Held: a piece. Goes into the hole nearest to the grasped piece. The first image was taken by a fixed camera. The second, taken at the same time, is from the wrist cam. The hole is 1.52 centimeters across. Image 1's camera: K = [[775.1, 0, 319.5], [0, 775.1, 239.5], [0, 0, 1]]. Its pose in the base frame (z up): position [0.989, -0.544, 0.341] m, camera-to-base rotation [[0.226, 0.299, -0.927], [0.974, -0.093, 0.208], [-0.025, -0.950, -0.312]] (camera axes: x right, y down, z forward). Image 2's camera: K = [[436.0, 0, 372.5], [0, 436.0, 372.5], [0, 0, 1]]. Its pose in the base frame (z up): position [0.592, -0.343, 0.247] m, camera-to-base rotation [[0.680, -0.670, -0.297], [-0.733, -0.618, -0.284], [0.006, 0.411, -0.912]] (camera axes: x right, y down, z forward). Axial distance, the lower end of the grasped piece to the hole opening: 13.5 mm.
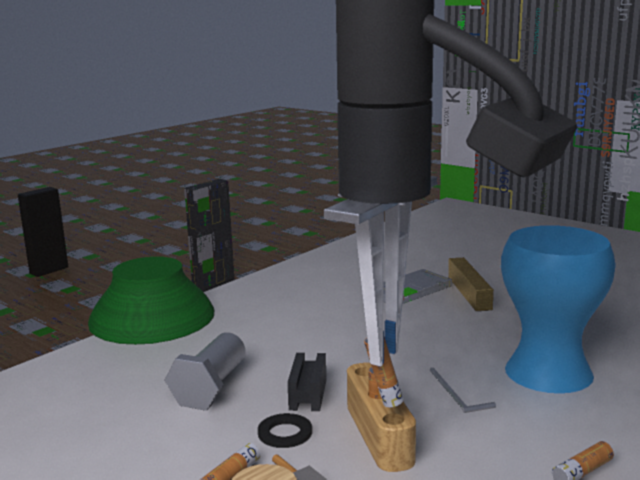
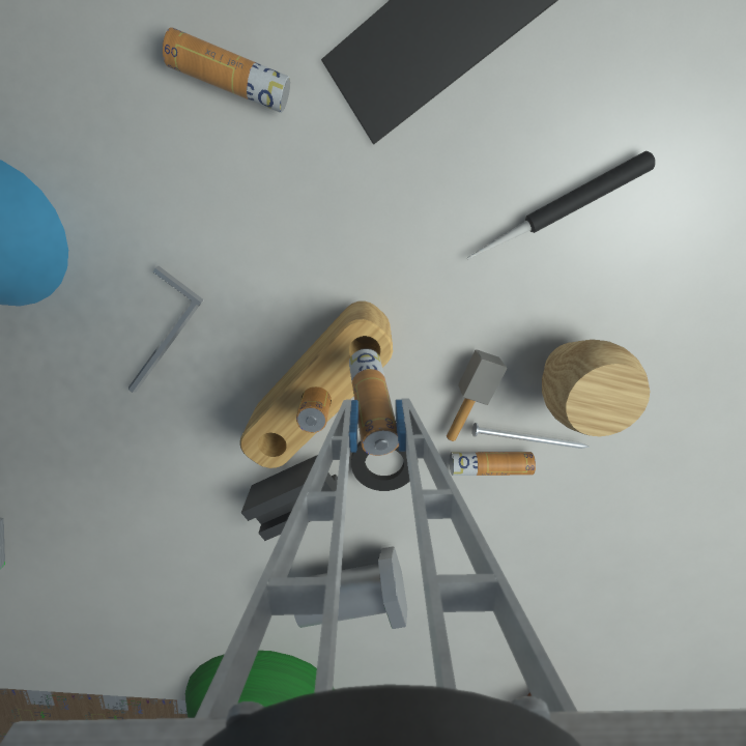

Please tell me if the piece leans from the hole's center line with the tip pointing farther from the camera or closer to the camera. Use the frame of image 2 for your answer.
Closer
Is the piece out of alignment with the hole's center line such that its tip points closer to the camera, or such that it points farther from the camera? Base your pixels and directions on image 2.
Closer
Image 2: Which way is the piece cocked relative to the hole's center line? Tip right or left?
Left
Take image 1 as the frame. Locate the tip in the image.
(393, 401)
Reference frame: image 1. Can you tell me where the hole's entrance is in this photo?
(393, 419)
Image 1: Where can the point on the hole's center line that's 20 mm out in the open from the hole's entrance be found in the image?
(393, 393)
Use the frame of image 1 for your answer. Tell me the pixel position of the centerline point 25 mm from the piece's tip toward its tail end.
(383, 370)
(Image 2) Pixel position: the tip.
(364, 361)
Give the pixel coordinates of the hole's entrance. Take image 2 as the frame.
(364, 350)
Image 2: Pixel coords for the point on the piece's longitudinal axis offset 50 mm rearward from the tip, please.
(381, 443)
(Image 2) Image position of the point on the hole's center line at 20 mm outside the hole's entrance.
(364, 367)
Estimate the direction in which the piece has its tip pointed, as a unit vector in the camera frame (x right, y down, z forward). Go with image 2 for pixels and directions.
[-0.13, -0.61, 0.78]
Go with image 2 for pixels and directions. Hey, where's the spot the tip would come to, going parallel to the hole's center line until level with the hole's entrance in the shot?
(364, 350)
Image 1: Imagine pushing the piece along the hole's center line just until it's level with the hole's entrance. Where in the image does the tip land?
(393, 419)
